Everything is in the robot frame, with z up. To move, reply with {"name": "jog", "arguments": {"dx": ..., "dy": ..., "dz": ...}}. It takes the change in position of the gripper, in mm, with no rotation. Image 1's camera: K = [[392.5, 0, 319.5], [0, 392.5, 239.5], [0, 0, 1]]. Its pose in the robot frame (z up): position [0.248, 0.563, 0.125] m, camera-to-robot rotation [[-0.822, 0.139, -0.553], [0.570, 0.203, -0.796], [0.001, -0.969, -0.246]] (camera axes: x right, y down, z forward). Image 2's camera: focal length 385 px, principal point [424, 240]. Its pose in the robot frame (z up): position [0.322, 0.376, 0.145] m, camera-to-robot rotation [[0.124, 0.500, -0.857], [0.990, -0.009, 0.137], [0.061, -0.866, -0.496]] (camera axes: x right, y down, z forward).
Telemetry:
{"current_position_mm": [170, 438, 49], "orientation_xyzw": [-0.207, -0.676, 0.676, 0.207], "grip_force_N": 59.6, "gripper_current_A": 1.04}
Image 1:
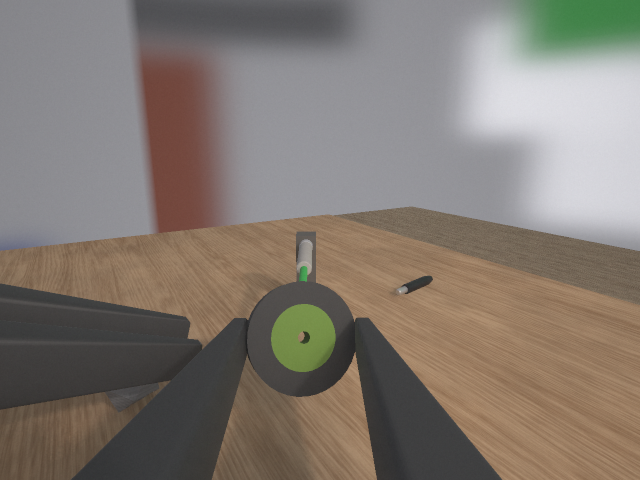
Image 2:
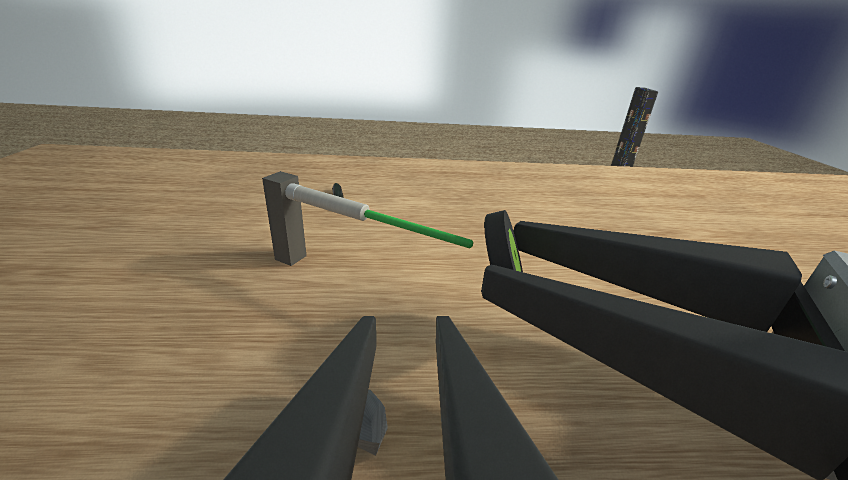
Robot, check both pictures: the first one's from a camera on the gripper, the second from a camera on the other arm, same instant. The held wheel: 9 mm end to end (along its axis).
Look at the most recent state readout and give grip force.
59.6 N
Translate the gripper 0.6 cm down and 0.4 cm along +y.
{"name": "jog", "arguments": {"dx": 0, "dy": 4, "dz": -6}}
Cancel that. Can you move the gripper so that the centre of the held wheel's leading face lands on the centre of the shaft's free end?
{"name": "jog", "arguments": {"dx": -7, "dy": -11, "dz": 4}}
